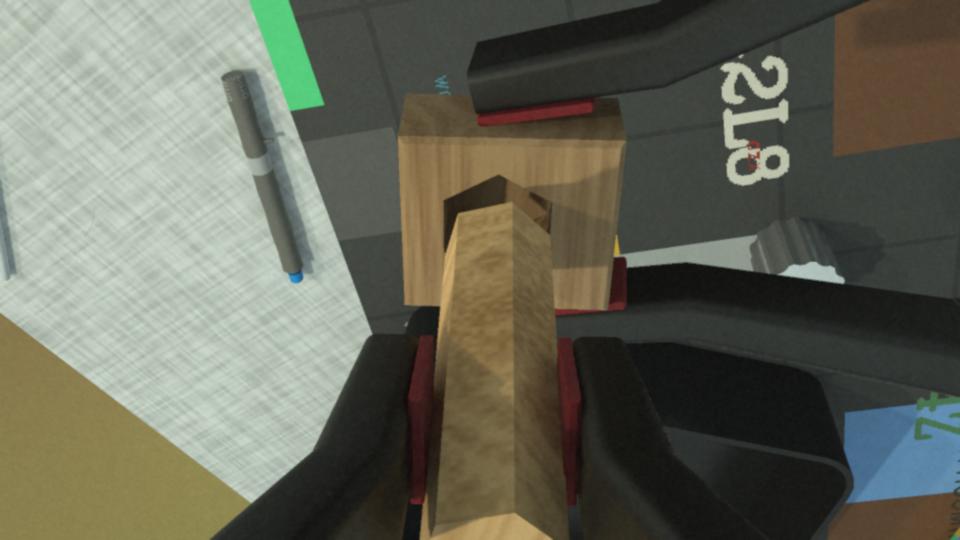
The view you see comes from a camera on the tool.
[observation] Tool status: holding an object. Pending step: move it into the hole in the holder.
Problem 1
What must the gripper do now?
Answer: Roll the object 14.4° anticlockwise, as seen from its rear end. Then slide it straight in.
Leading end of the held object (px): [497, 246]
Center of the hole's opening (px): [497, 227]
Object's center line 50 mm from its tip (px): [493, 480]
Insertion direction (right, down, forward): [0.02, -0.58, 0.81]
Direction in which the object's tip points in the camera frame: [0.02, -0.59, 0.81]
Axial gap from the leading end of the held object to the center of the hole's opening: 4.2 mm
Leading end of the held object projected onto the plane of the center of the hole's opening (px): [497, 231]
